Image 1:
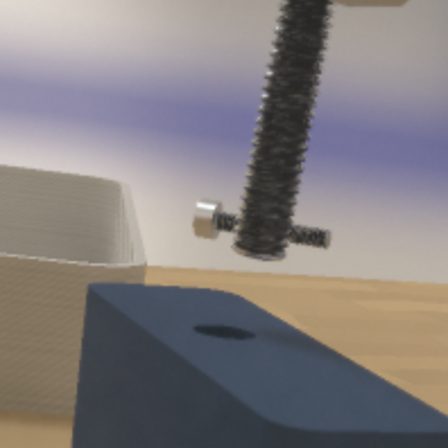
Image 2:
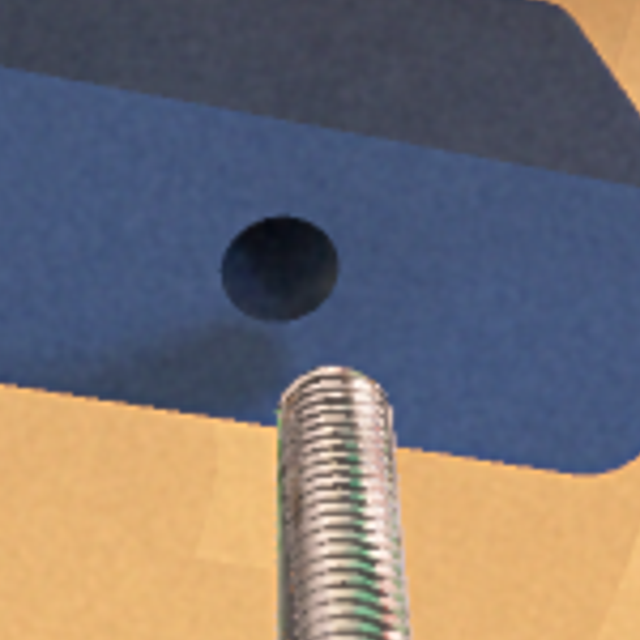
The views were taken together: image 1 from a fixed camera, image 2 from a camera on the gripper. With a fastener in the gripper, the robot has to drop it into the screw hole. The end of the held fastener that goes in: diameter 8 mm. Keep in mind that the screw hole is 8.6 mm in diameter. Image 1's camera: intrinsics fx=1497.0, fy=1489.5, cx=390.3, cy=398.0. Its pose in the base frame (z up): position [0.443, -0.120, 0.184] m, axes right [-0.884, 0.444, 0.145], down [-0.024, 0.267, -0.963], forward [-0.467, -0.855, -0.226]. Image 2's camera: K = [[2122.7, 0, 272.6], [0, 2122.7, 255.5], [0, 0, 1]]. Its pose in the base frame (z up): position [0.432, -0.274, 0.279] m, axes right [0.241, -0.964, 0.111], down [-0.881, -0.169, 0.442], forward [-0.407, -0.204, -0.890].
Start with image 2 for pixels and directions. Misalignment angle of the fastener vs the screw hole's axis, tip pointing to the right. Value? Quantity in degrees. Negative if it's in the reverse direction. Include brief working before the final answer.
Tip at x=333, y=412
20 mm back along its center line: x=341, y=582
If it were straight, that would be at x=379, y=581
The difference has a component of 36.6 px to the left
At about 16.61 px/mm, that's 36.6 / 16.61 = 2.2 mm
Its tail end leans asin(2.2 / 20) = 6° that way, so its tip points to the right
Final answer: 6

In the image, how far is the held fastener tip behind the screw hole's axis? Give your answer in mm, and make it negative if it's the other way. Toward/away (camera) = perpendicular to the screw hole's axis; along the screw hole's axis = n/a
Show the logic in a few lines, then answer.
Image 2: tip at x=333, y=412, screw hole at x=280, y=270
Image 1: tip at x=258, y=253, screw hole at x=224, y=332
Let g be the gap along the axis, d the offset away from image 2's camera, and s the offset to the right in image 2
s ≈ 1.1 mm
In image 2 it looks 10.4 mm out along the axis: 0.46 g + 0.89 d - 0.01 s = 10.4
In image 1 it looks 11.4 mm out along the axis: 0.98 g + 0.15 d + 0.13 s = 11.4
Solving: g = 10.5 mm, d = 6.3 mm
Final answer: 6.3
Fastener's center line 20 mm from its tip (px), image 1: x=286, y=110
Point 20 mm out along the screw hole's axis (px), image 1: x=242, y=185
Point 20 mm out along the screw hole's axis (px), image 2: x=316, y=411
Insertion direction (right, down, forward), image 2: [-0.11, -0.44, 0.89]
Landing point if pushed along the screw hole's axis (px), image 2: x=314, y=340
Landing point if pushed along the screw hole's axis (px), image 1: x=248, y=327
